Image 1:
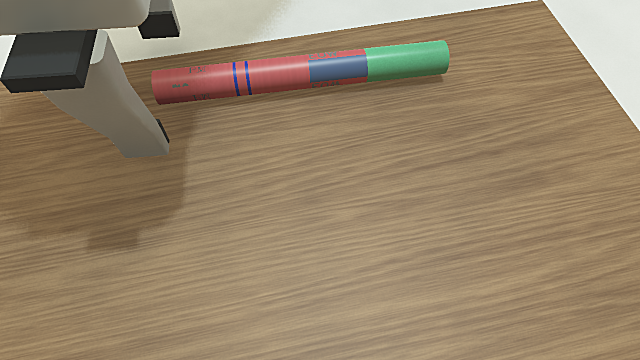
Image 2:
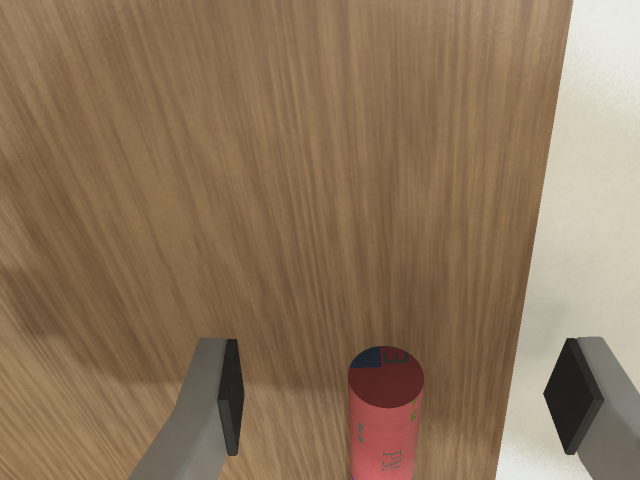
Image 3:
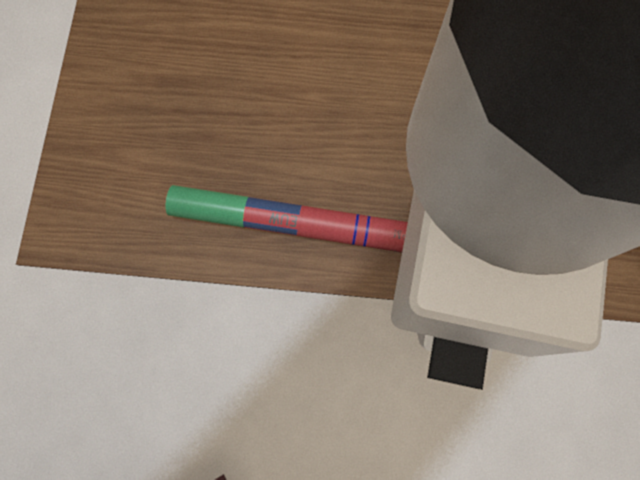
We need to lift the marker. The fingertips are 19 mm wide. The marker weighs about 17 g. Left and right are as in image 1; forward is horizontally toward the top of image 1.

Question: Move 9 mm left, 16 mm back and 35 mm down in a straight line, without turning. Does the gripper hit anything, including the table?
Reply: Yes
